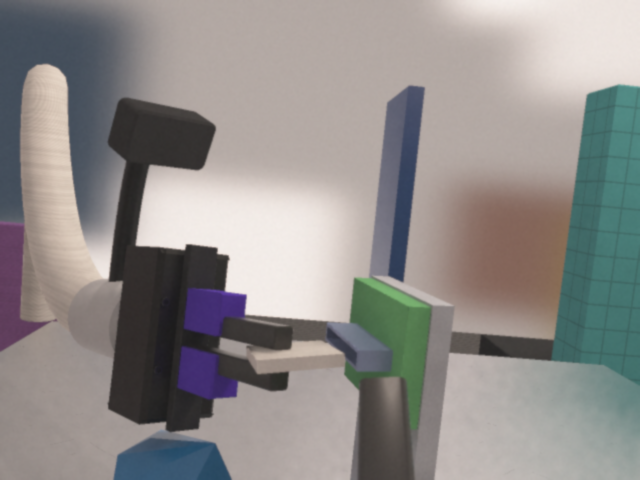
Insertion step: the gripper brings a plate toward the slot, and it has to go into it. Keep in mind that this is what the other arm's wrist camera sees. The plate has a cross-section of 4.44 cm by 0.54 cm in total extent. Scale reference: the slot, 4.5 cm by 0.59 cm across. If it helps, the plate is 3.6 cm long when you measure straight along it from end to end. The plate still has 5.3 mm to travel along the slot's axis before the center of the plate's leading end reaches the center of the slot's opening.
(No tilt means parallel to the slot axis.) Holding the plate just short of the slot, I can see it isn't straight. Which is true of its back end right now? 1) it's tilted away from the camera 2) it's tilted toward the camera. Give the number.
1

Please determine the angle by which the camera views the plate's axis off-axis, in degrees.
77 degrees

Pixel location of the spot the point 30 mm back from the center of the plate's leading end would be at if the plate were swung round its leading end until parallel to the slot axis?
(265, 351)

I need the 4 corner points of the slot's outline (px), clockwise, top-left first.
(327, 326), (357, 352), (355, 366), (326, 338)

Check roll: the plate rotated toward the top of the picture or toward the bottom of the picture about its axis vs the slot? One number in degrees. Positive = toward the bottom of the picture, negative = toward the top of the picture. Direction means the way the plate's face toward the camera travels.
-9

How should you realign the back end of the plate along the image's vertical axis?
Tilt it up

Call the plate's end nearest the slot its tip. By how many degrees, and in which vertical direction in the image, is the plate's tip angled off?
5° up

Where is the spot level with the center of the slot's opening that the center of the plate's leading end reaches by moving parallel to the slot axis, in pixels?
(343, 352)

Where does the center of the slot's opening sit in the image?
(340, 344)

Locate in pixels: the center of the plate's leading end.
(332, 352)

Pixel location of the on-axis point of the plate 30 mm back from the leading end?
(264, 357)

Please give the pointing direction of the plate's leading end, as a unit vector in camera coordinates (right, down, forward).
[0.98, -0.03, 0.21]

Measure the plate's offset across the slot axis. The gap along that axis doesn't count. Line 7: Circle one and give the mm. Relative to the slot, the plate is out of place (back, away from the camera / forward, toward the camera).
Forward, toward the camera, 5 mm

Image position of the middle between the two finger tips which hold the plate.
(282, 358)
